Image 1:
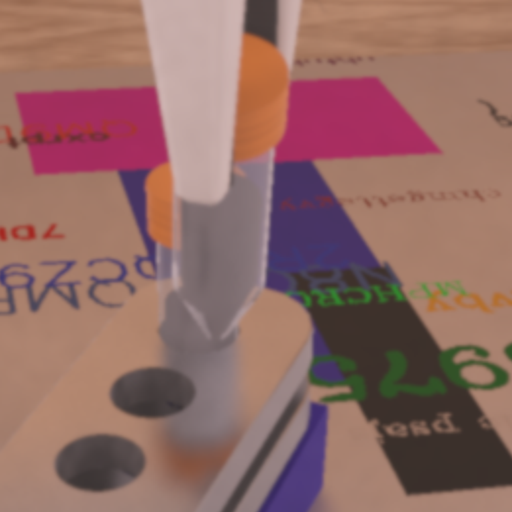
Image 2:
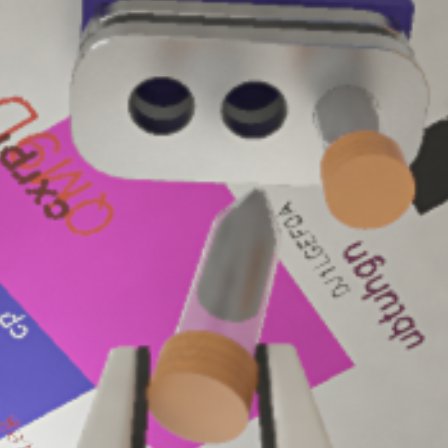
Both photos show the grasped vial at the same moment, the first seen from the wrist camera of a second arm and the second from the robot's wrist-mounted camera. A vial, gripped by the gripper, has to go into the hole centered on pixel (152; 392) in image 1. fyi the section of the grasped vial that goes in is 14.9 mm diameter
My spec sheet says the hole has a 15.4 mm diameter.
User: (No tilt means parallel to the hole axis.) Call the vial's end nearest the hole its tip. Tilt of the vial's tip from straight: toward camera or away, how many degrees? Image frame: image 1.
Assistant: Away, 16°

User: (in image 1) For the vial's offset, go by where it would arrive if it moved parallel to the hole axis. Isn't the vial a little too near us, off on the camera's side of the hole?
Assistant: Yes

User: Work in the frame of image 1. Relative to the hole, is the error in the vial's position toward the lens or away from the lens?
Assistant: Toward the lens

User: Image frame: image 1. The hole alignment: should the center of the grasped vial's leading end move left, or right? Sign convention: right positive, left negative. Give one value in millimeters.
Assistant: -11.4

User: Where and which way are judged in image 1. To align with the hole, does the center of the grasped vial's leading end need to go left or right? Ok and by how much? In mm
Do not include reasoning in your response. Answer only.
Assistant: Left, 11.4 mm

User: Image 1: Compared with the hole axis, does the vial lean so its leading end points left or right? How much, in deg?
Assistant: Left, 1 deg
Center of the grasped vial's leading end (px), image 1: (216, 331)
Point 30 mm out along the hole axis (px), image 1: (147, 247)
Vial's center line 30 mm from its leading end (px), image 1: (221, 206)
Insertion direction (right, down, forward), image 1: [0.02, 0.83, 0.56]
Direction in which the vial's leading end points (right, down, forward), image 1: [0.00, 0.65, 0.76]
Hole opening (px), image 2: (254, 110)
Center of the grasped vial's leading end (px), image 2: (258, 192)
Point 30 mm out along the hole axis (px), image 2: (263, 183)
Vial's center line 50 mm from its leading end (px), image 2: (205, 376)
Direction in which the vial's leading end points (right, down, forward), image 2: [0.22, -0.51, 0.83]
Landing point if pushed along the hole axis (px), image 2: (254, 155)
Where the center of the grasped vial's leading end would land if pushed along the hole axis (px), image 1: (217, 404)

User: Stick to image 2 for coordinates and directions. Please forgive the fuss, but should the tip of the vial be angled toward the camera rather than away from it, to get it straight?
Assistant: No

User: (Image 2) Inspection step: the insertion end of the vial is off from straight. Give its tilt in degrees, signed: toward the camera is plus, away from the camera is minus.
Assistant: 5°
